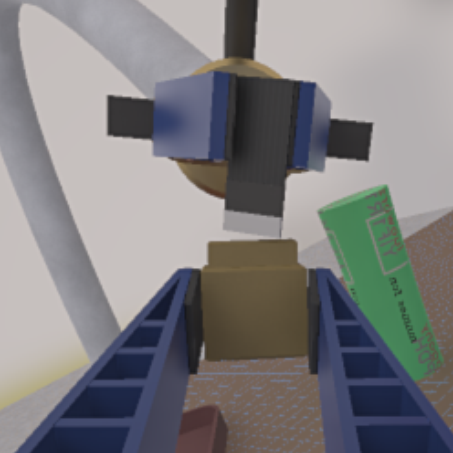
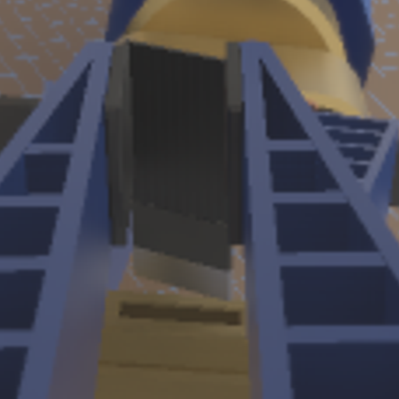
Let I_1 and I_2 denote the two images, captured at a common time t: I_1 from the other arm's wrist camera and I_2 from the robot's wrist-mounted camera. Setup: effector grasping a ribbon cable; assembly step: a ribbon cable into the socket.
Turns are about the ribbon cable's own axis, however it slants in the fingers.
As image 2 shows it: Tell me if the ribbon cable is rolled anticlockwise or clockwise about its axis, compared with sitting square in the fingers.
Clockwise
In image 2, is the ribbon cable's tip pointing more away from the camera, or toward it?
Away
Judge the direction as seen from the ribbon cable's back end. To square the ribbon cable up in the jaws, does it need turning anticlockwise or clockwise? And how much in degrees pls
Anticlockwise, 27.2°
